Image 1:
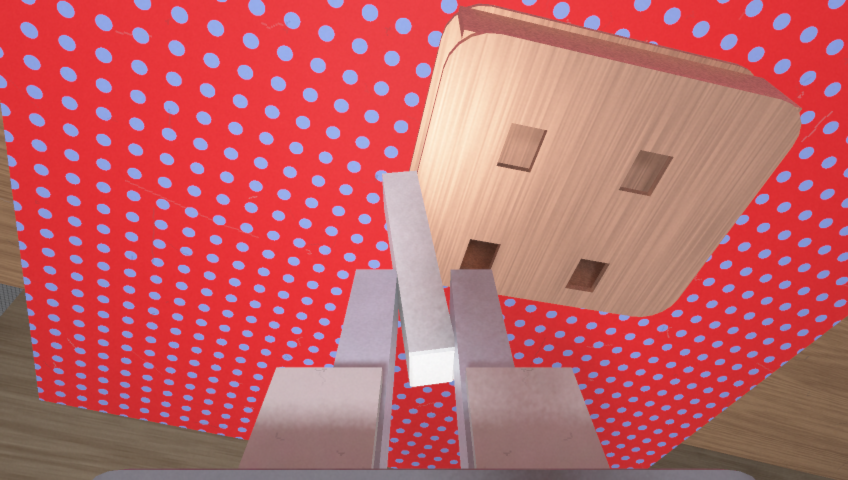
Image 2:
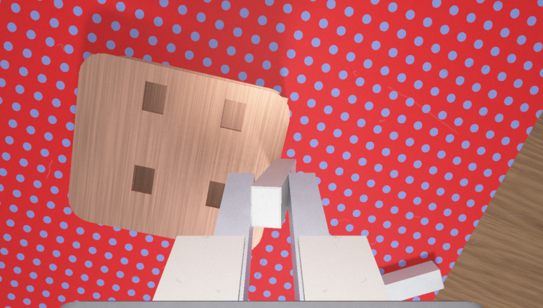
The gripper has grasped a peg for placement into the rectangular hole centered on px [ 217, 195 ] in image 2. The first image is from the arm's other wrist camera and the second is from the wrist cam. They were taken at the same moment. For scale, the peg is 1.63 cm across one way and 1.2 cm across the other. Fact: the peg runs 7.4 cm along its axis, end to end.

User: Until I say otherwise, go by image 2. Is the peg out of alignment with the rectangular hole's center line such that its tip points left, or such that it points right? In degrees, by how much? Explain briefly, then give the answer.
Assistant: Tip at (285, 172)
50 mm back along its center line: (274, 192)
If it were straight, that would be at (290, 203)
The difference has a component of 18.1 px left
At about 2.18 px/mm, that's 18.1 / 2.18 = 8.3 mm
Its back end leans asin(8.3 / 50) = 10° that way, so its tip points right
Final answer: Right, 10°
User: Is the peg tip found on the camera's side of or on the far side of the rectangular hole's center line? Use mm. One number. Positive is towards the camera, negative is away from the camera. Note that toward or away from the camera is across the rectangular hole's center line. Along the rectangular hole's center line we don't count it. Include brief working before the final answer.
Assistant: Image 2: tip at (285, 172), rectangular hole at (217, 195)
Image 1: tip at (399, 189), rectangular hole at (521, 148)
Let g be the gap along the axis, d the offset away from image 2's camera, and s the offset to the right in image 2
s ≈ 38.6 mm
In image 2 it looks -28.2 mm out along the axis: 0.38 g + 0.9 d - 0.22 s = -28.2
In image 1 it looks 0.7 mm out along the axis: 0.51 g - 0.74 d - 0.44 s = 0.7
Solving: g = 1.8 mm, d = -22.7 mm
Final answer: 22.7
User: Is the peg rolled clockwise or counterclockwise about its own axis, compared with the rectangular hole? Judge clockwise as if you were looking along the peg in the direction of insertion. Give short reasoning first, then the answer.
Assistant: Across its tip, its midline runs from (277, 171) to (294, 172)
Matched to the rectangular hole, that would run from (277, 169) to (294, 174)
So it's rolled about 13° counterclockwise
Final answer: Counterclockwise
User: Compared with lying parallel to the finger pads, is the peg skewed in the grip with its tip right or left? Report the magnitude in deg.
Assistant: Right, 9°
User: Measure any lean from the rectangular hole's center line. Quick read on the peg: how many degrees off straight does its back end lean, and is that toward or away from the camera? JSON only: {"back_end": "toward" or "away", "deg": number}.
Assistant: {"back_end": "toward", "deg": 4}
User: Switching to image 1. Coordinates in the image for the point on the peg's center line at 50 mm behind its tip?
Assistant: (419, 297)
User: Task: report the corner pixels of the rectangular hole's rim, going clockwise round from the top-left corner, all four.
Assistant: (511, 122), (547, 130), (530, 172), (496, 165)
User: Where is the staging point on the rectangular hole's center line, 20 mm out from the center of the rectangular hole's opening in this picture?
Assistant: (530, 180)
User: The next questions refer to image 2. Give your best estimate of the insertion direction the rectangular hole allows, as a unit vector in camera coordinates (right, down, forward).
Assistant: [0.00, -0.24, 0.97]
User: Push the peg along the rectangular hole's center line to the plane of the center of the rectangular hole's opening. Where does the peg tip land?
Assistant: (285, 171)
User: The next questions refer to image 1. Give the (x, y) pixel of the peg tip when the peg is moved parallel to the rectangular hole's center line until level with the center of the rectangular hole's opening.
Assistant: (399, 186)
